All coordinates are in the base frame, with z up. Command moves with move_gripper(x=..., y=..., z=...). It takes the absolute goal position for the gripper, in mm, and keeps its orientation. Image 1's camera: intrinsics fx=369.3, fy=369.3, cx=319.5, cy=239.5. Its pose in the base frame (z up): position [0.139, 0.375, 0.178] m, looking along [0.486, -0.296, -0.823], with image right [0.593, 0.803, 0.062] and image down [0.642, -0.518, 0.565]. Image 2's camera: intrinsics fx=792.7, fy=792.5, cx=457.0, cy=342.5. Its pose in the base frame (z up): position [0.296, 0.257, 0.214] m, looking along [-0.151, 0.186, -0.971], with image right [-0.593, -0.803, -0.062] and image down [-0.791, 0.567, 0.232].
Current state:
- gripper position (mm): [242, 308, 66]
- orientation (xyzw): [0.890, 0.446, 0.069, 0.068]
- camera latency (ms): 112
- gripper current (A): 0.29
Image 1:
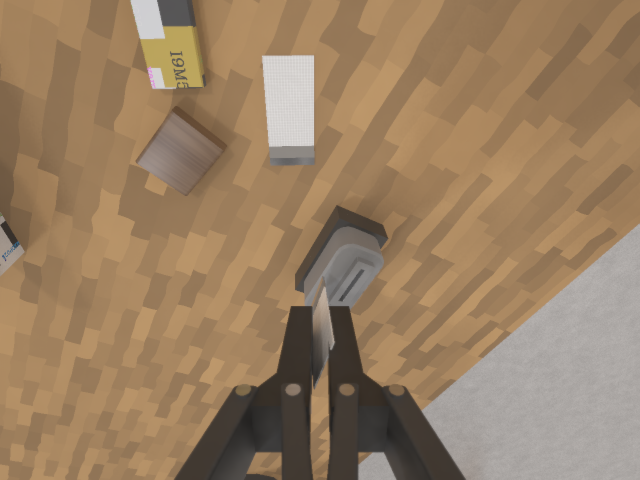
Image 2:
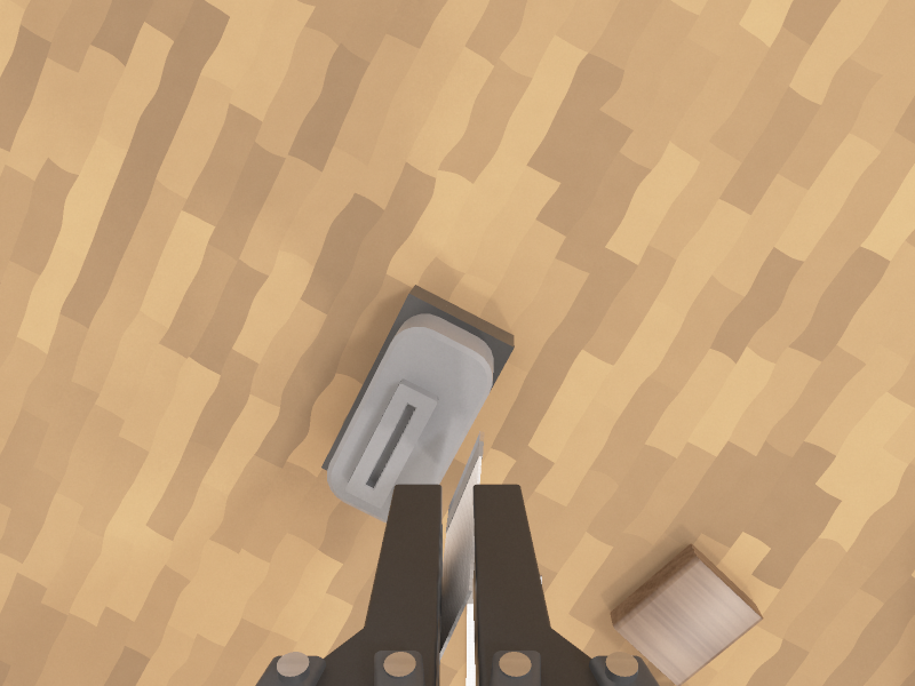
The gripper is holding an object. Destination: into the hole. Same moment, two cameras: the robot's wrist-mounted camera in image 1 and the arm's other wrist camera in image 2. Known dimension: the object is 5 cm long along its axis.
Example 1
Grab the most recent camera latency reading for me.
112 ms
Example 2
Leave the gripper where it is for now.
move_gripper(x=242, y=308, z=66)
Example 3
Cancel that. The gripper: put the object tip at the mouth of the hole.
move_gripper(x=255, y=322, z=58)
